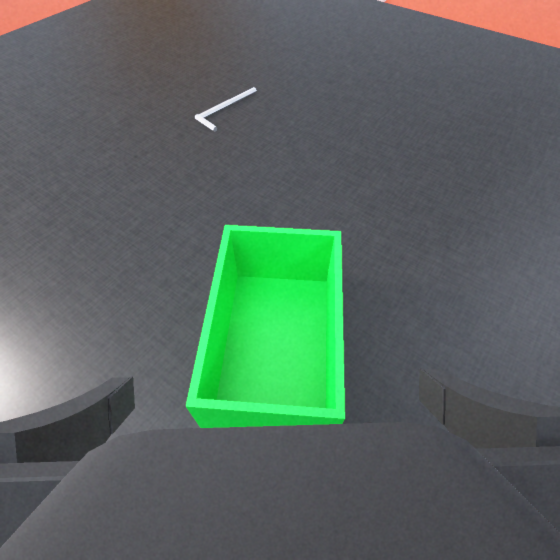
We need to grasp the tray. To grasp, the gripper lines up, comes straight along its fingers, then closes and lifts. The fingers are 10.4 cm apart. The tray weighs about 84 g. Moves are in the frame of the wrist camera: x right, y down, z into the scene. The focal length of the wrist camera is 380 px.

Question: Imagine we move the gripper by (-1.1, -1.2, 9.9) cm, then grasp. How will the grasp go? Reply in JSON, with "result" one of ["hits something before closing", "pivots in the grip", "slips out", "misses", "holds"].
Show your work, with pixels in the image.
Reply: Open fingertips: (178, 326) and (344, 322)
Their height above the table: 1.5 cm
Way in: clear.
The fingers overlap it by 5.3 cm from their tips.
Width at the pads: 7.4 cm
Once gripped, the pads press on it head-on.
Weight: about 84 g
Center of mass: (275, 332)
The pads can hold that.
Answer: {"result": "holds"}
